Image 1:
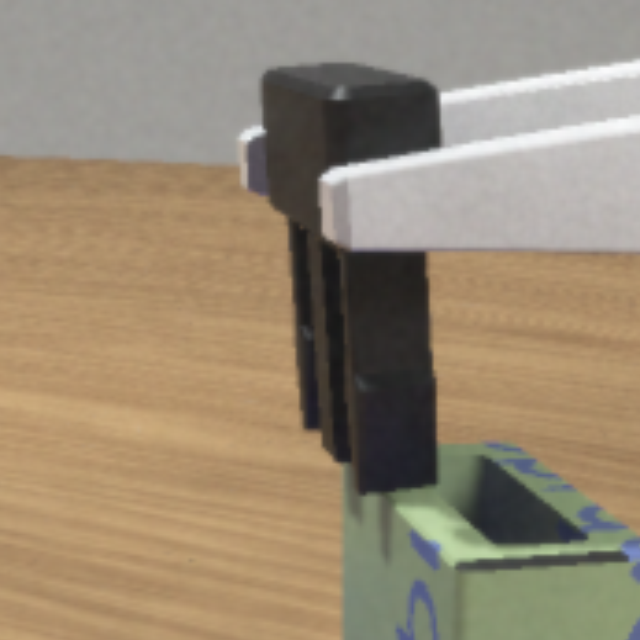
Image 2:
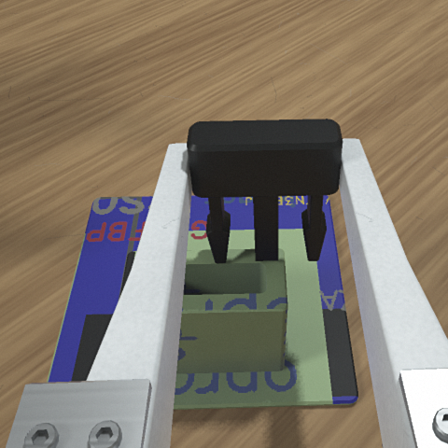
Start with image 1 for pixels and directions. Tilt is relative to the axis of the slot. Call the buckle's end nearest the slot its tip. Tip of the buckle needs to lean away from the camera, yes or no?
No

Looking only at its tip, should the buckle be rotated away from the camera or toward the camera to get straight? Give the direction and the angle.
Toward the camera, 2°

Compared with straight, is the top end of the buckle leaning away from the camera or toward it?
Toward

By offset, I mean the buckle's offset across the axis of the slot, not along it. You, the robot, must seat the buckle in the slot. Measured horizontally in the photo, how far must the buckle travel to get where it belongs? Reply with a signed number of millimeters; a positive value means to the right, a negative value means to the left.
+12 mm

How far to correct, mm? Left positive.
-12 mm

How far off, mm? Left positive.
12 mm

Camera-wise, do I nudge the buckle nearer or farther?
nearer

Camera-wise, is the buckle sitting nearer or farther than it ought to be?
farther

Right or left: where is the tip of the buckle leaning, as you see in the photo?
right

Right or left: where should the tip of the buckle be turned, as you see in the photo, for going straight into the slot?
left
